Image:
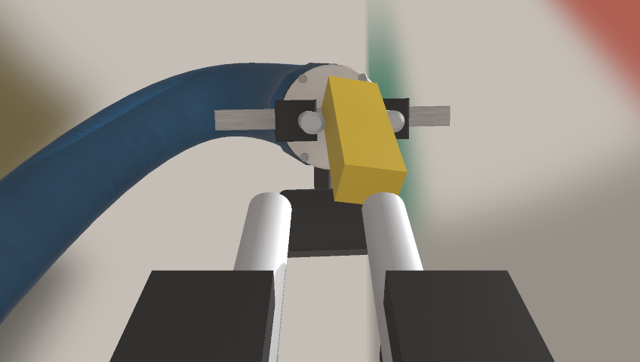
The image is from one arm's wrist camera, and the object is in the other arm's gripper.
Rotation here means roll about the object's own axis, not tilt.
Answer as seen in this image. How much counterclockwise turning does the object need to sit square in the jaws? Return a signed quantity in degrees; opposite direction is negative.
10.1
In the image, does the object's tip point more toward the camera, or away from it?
toward
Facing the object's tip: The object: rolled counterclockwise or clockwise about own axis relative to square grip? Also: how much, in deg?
clockwise, 10.1 degrees
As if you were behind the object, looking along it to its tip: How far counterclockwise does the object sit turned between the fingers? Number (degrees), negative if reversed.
10.1
